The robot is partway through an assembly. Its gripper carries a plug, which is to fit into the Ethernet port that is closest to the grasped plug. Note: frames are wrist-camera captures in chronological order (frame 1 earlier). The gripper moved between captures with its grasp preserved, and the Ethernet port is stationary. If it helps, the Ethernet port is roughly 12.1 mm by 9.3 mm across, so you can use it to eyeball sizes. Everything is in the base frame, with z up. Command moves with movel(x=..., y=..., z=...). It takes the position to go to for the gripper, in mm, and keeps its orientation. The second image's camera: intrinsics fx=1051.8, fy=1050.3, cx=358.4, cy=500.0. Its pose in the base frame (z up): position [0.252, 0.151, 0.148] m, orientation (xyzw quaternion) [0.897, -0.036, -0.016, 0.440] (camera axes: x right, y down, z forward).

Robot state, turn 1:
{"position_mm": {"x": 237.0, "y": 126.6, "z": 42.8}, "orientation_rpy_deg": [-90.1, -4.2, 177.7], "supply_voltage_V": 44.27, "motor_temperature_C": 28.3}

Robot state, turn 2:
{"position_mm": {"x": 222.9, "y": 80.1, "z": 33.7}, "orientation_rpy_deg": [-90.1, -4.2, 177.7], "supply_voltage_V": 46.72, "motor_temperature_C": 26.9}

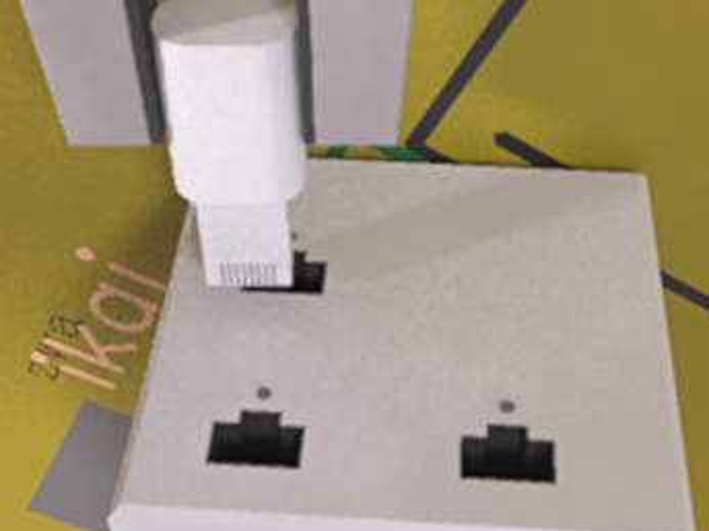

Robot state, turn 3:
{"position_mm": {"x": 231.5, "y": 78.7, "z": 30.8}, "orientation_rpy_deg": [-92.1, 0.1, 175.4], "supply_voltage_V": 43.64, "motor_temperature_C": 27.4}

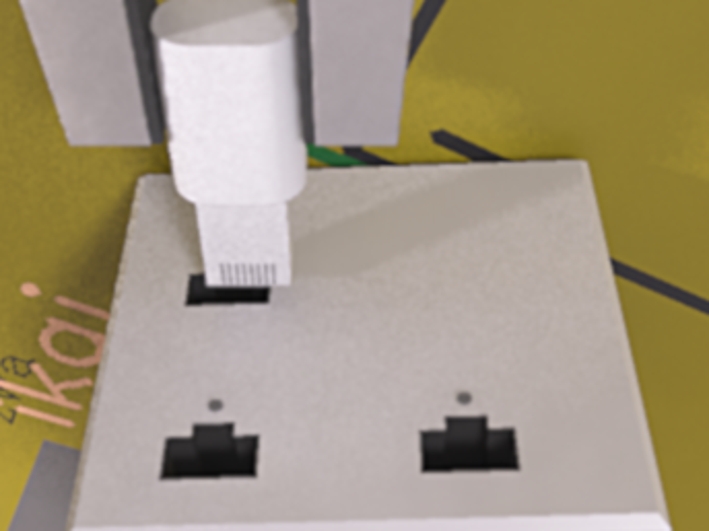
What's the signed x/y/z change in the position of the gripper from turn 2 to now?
{"x": 8.6, "y": -1.4, "z": -2.9}
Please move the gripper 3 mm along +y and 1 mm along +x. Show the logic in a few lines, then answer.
Now at {"x": 231.5, "y": 78.7, "z": 30.8}
Move by {"x": 1.0, "y": 3.0, "z": 0.0}
x: 231.5 + 1.0 = 232.5
y: 78.7 + 3.0 = 81.7
z: 30.8 + 0.0 = 30.8
So: movel(x=232.5, y=81.7, z=30.8)
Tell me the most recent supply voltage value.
43.64 V
